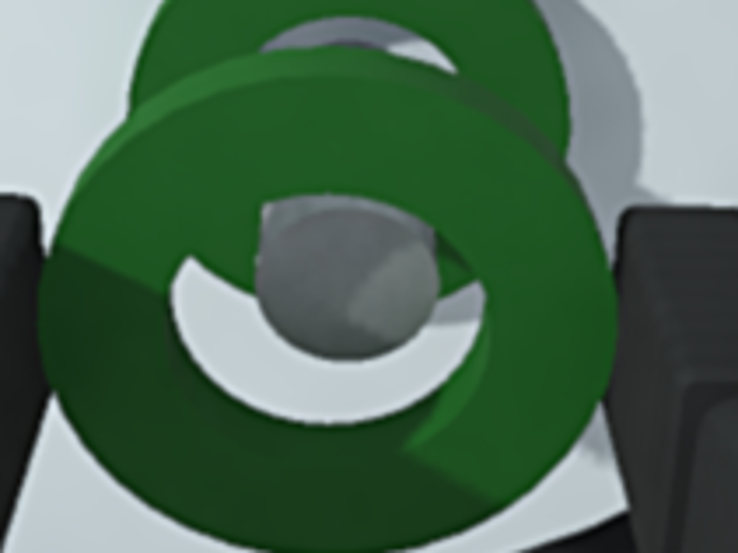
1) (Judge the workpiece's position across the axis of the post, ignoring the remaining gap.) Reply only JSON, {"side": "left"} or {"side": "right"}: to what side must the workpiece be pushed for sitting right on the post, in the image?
{"side": "right"}

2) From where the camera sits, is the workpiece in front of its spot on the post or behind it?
in front

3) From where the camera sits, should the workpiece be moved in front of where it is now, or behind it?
behind
